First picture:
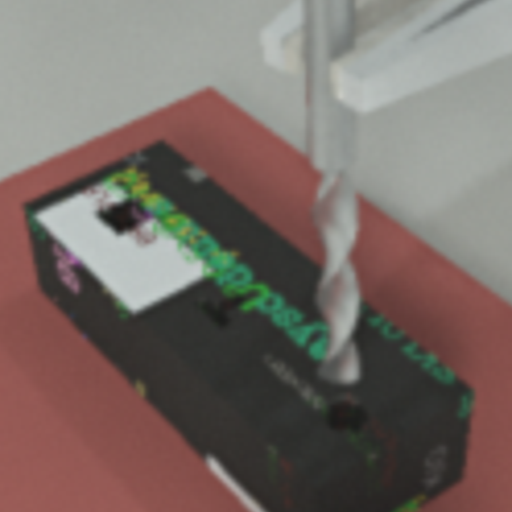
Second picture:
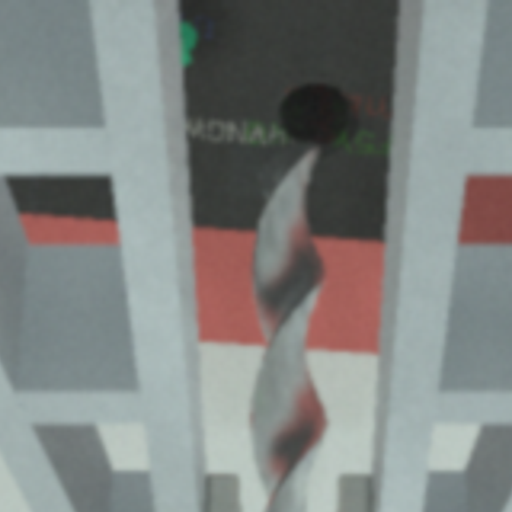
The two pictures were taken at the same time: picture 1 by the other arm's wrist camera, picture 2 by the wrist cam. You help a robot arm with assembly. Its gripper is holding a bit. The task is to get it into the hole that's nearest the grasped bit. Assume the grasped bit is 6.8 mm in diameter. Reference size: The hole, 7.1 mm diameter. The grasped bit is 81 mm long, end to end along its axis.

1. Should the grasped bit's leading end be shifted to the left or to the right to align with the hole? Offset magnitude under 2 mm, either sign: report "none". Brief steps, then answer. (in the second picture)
Leading end at (288, 162), hole at (314, 120)
Gap along the axis ≈ 6.7 mm
Pushed straight in, it lands at (288, 113)
Its miss has a component of 26.4 px to the left
Scale that way ≈ 10.44 px/mm
Offset = 26.4 / 10.44 = 2.5 mm
Answer: right

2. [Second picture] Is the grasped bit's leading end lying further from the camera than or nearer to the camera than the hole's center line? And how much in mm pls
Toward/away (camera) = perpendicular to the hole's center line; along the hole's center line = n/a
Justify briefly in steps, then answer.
The second picture: leading end at (288, 162), hole at (314, 120)
The first picture: leading end at (338, 375), hole at (345, 413)
Let g be the gap along the axis, d the offset away from the second picture's camera, and s the offset to the right in the second picture
s ≈ -2.5 mm
In the second picture it looks 3.6 mm out along the axis: 0.63 g + 0.78 d + 0.01 s = 3.6
In the first picture it looks 6.3 mm out along the axis: 0.67 g - 0.55 d - 0.49 s = 6.3
Solving: g = 6.8 mm, d = -0.9 mm
Answer: nearer, 0.9 mm

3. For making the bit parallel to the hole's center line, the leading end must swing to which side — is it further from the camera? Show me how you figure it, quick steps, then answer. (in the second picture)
Leading end at (288, 162)
30 mm back along its center line: (288, 417)
If it were straight, that would be at (292, 408)
The difference has a component of 9.3 px further from the camera
At about 8.13 px/mm, that's 9.3 / 8.13 = 1.1 mm
Its tail end leans asin(1.1 / 30) = 2° that way, so its leading end points nearer to the camera
Answer: yes
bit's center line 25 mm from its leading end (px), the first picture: (335, 262)
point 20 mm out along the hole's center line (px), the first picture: (348, 327)
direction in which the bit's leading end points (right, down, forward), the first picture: [0.10, 0.71, 0.70]
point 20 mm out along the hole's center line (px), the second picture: (318, 273)
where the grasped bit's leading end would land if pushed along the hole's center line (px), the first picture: (338, 402)

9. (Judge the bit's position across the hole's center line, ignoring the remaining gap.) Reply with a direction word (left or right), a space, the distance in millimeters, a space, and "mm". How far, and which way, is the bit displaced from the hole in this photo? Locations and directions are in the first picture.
left 1.3 mm

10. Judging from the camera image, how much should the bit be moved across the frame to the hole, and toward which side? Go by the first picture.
1.3 mm toward the right
